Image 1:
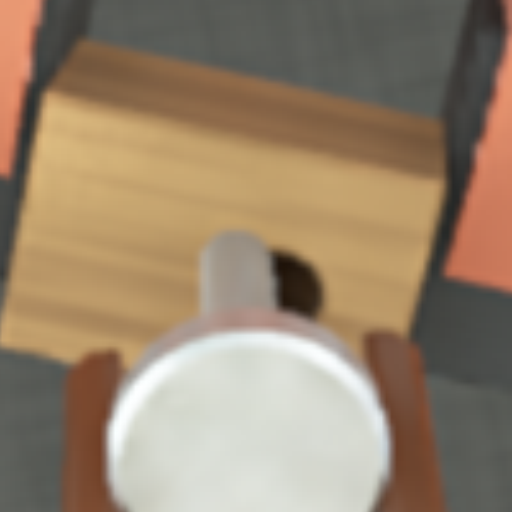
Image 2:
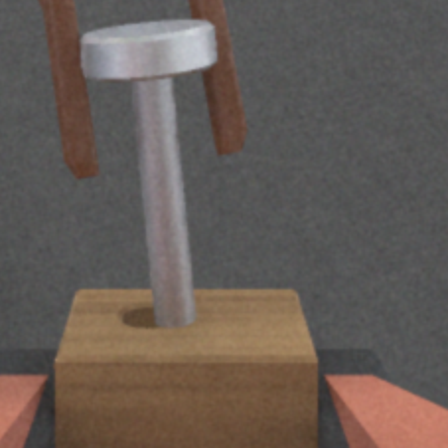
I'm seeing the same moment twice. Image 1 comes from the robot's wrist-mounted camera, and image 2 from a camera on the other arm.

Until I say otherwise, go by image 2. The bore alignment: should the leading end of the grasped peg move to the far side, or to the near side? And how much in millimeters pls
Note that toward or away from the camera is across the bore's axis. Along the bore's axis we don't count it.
1.9 mm to the far side
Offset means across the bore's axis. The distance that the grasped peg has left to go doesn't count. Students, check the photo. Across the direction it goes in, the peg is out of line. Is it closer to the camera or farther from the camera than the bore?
Closer
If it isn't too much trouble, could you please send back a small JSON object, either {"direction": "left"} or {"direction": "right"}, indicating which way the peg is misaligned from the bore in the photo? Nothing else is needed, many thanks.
{"direction": "right"}
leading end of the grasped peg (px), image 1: (235, 262)
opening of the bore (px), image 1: (276, 298)
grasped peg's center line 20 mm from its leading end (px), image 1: (244, 384)
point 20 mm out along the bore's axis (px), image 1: (255, 418)
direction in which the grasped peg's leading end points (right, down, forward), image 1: [-0.07, -0.40, 0.92]
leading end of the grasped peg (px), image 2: (175, 318)
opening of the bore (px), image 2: (148, 314)
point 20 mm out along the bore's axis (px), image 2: (147, 130)
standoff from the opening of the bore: 0.4 mm
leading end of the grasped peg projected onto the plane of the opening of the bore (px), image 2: (175, 322)
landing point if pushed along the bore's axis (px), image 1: (236, 260)
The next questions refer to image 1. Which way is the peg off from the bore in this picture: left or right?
left
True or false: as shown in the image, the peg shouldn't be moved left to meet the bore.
True
